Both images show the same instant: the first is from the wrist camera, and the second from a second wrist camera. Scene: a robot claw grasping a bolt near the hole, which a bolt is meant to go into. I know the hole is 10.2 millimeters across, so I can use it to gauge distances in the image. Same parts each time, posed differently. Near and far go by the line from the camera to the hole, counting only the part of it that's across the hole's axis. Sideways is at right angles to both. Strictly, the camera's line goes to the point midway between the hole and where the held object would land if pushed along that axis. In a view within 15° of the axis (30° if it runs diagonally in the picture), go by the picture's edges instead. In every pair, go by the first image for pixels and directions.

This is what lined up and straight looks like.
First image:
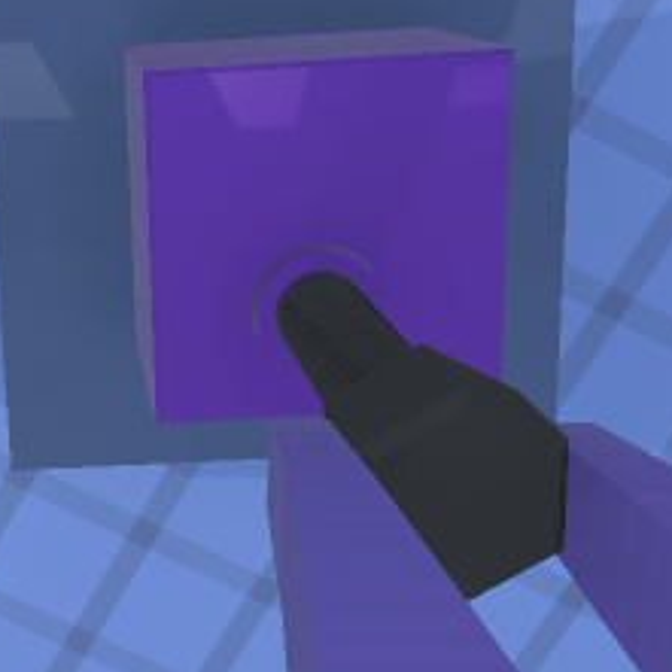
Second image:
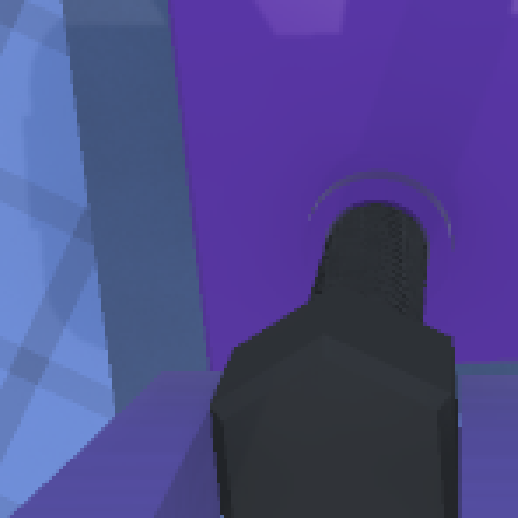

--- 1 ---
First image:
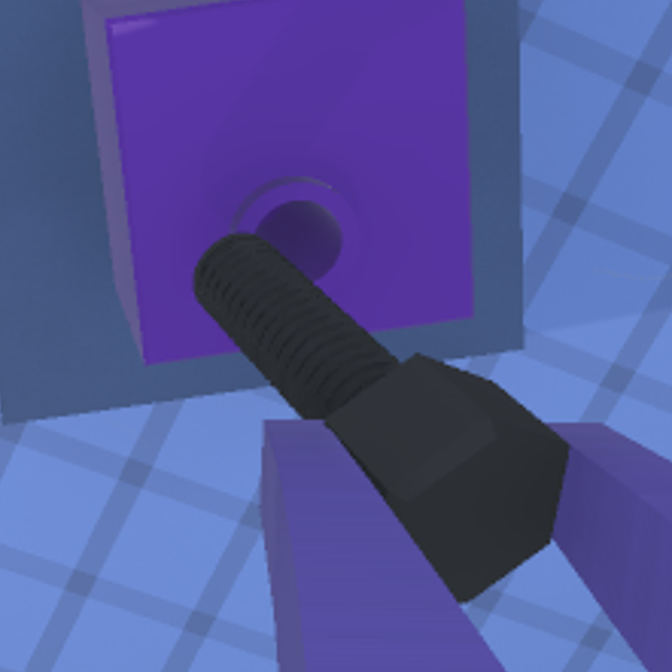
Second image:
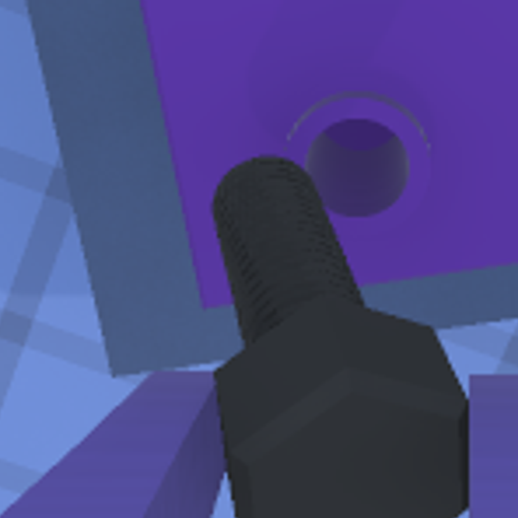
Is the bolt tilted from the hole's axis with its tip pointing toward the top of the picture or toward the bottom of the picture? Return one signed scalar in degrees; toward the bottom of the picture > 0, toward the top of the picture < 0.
-8

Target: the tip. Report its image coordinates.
(232, 271)

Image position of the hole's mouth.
(297, 243)

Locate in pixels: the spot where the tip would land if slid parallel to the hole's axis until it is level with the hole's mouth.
(220, 254)

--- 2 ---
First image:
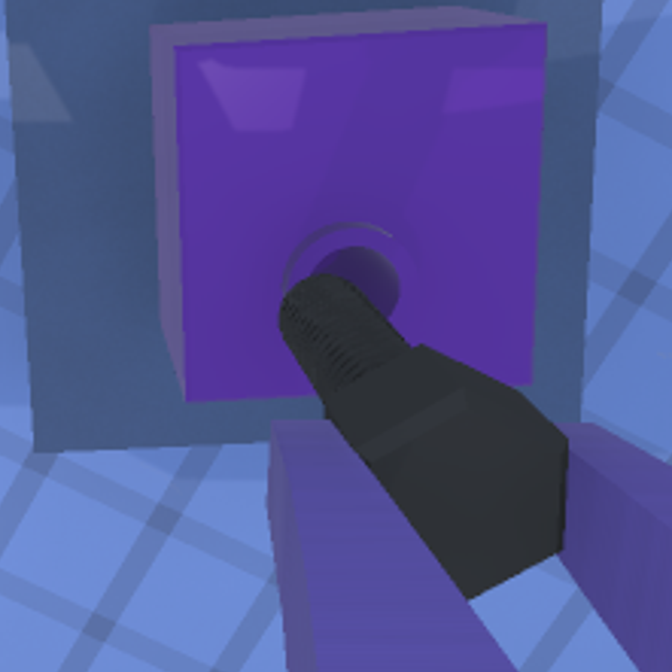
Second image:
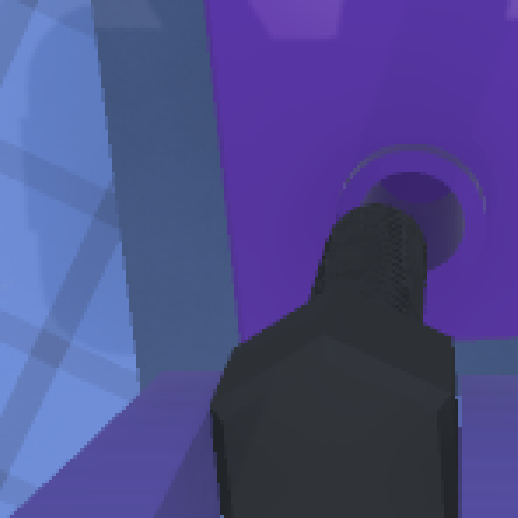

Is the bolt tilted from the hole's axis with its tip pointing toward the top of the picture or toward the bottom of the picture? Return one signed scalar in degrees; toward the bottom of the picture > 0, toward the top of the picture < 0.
0

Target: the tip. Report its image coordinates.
(321, 314)

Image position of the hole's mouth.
(353, 290)

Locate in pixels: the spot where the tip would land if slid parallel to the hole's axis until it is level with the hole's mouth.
(321, 314)

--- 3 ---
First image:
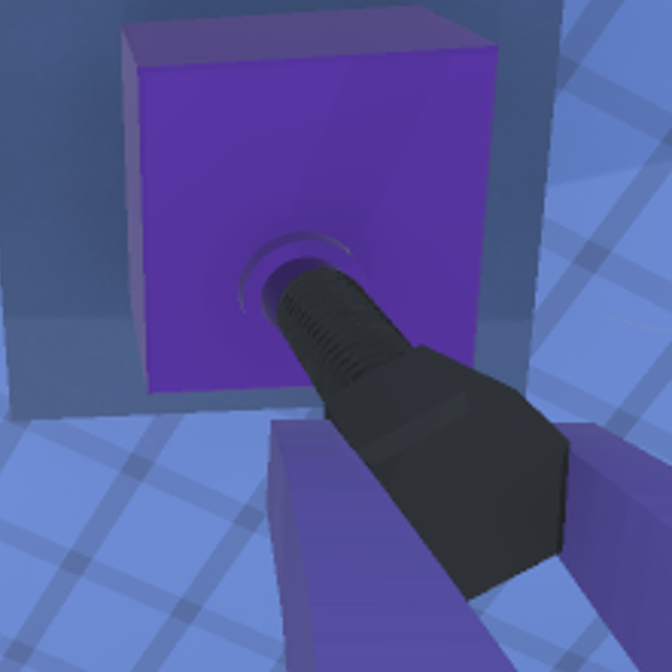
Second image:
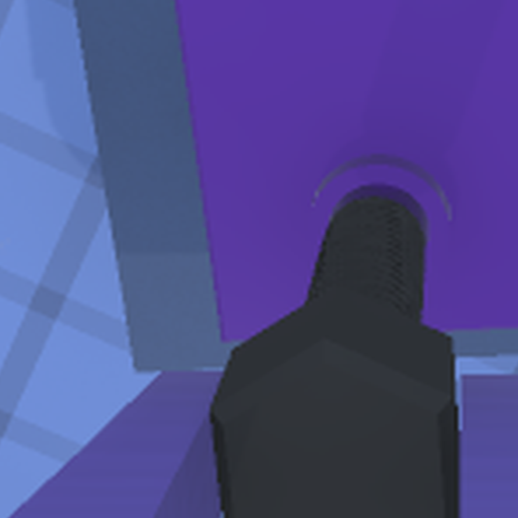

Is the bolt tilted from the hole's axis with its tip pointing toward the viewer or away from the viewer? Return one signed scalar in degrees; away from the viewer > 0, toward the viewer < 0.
4

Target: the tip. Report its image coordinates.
(320, 308)

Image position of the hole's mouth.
(305, 297)

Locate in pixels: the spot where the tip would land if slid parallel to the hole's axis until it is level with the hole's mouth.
(306, 284)

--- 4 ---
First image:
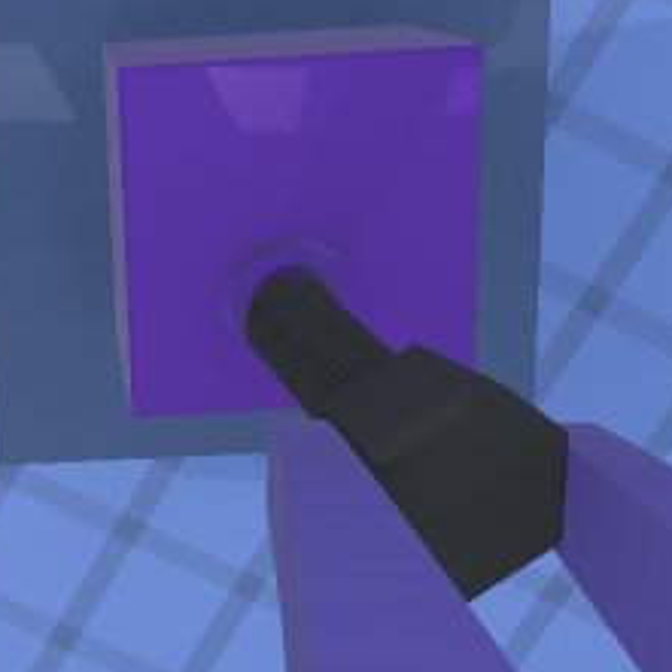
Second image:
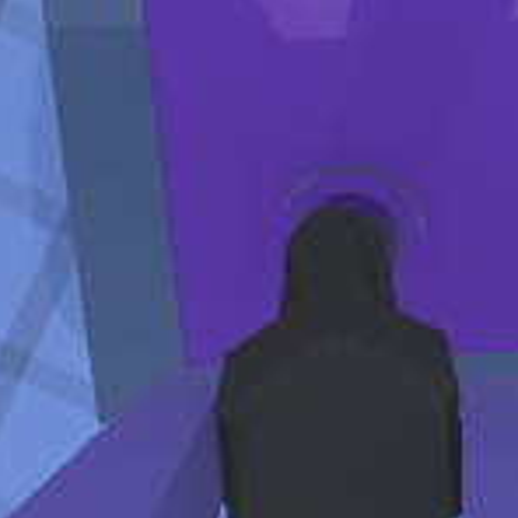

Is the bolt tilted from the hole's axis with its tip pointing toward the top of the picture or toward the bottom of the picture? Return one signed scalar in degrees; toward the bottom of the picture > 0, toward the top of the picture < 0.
1

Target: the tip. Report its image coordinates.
(286, 318)

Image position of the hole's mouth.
(294, 308)

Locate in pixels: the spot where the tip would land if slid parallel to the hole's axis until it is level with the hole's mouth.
(283, 314)
